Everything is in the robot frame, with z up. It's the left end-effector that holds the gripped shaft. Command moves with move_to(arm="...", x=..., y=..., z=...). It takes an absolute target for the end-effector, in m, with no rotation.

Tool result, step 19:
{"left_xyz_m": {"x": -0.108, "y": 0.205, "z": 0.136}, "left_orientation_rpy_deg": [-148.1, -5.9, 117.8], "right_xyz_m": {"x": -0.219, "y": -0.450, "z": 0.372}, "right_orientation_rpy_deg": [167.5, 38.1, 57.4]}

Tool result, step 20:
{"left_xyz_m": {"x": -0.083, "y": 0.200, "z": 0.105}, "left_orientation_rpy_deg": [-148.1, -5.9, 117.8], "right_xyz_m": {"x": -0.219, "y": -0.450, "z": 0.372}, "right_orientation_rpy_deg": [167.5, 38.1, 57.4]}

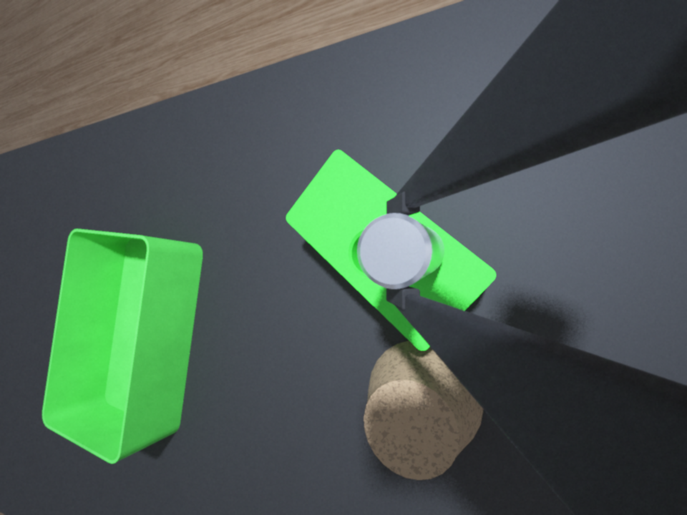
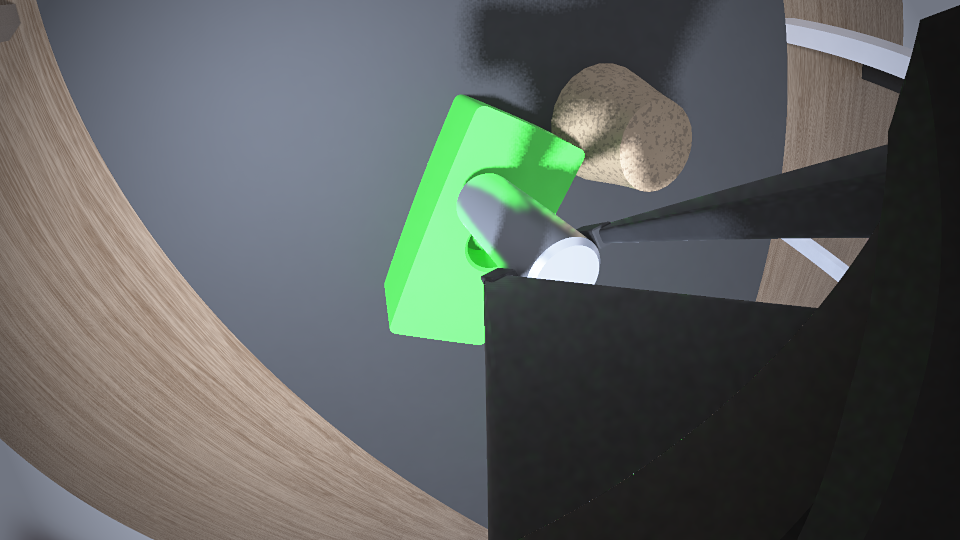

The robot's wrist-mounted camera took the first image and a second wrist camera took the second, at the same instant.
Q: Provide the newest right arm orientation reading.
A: [167.5, 38.1, 57.4]
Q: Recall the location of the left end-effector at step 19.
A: {"x": -0.108, "y": 0.205, "z": 0.136}
